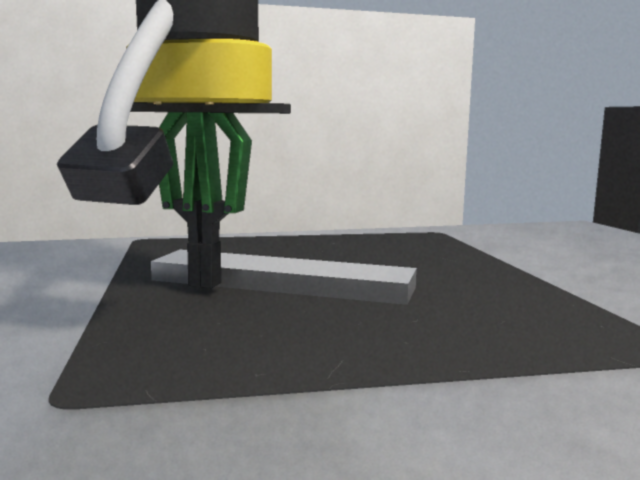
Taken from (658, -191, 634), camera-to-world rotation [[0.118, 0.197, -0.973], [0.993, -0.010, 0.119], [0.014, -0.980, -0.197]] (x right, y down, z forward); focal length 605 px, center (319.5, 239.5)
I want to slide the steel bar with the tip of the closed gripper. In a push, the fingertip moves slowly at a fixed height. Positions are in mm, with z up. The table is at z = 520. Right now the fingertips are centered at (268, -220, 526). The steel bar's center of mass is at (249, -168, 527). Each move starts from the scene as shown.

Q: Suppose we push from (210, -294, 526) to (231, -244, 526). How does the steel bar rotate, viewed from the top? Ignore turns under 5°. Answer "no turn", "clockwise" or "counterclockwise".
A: no turn

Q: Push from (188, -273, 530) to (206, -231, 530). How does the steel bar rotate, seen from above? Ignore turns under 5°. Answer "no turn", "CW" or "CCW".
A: no turn

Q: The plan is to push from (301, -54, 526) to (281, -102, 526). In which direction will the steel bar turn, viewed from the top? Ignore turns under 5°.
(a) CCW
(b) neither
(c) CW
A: b
